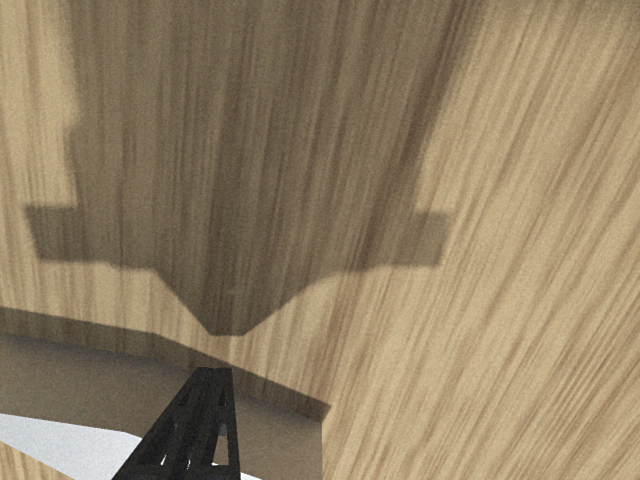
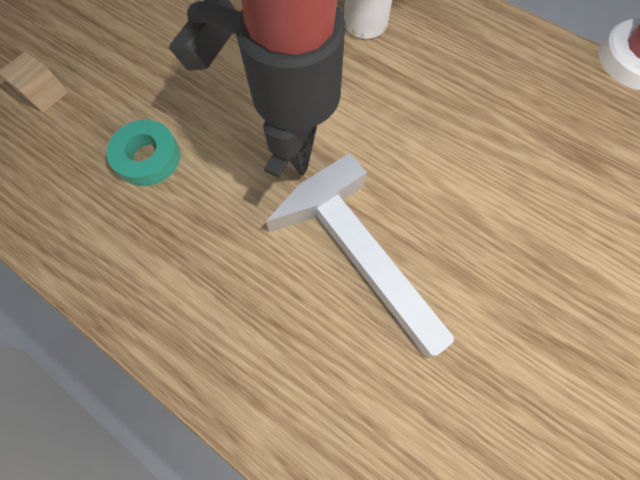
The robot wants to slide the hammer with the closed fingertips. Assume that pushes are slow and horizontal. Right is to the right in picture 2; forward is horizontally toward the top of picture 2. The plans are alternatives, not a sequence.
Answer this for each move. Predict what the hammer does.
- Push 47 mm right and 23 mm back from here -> It slides, and turns clockwise by about 25° (seen from above).
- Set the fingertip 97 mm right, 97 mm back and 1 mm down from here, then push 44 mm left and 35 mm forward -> It slides, and turns clockwise by about 10° (seen from above).
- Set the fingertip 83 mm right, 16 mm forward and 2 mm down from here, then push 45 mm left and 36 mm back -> It slides along with almost no turn.
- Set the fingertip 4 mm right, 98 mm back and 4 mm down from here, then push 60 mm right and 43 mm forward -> It slides, and turns counterclockwise by about 40° (seen from above).
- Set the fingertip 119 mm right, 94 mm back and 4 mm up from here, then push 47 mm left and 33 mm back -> It slides, and turns clockwise by about 15° (seen from above).
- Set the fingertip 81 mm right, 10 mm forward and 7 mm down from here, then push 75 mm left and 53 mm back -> It slides along with almost no turn.
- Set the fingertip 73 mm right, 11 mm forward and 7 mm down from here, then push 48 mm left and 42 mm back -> It slides along with almost no turn.
